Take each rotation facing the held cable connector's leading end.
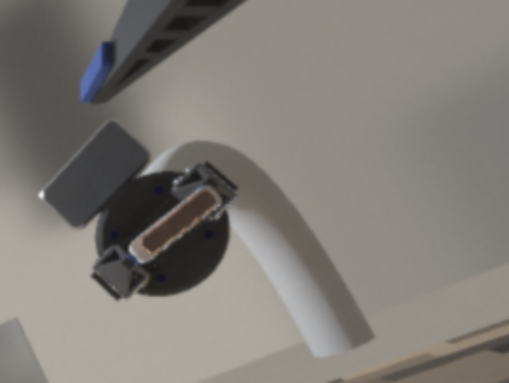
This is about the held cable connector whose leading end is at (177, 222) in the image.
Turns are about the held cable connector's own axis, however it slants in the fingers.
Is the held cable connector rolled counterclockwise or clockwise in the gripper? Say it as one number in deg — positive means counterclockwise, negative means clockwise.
-6
